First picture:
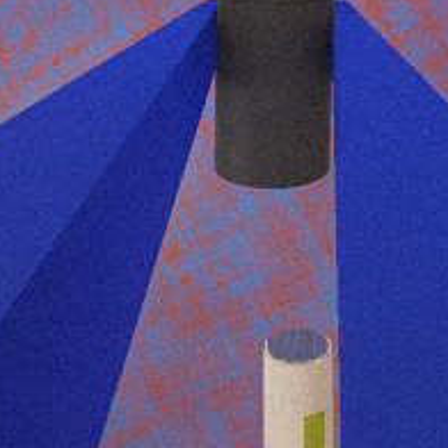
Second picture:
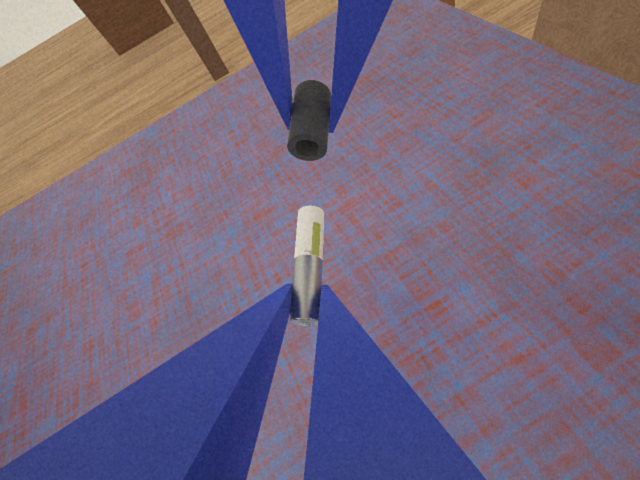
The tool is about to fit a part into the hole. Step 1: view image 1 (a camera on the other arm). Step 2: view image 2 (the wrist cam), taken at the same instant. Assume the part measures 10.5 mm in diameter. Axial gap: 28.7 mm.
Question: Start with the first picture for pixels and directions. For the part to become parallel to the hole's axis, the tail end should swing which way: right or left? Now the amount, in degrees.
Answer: Left, 2°
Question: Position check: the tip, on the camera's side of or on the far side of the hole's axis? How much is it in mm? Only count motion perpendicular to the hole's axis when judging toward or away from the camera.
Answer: Far side, 3.1 mm
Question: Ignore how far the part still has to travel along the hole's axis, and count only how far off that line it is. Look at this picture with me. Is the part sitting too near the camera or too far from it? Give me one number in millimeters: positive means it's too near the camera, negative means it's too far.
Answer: -3.1 mm
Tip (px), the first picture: [297, 344]
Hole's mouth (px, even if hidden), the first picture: [272, 165]
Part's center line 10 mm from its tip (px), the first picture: [298, 412]
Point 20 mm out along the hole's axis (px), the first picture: [270, 299]
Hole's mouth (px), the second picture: [307, 148]
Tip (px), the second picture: [311, 212]
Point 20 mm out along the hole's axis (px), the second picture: [302, 188]
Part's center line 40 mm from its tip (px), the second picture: [305, 311]
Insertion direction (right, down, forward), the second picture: [0.07, -0.92, 0.39]
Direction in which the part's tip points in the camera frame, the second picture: [0.04, -0.89, 0.46]
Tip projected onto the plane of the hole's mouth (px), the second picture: [316, 154]
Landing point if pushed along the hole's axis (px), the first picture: [301, 157]
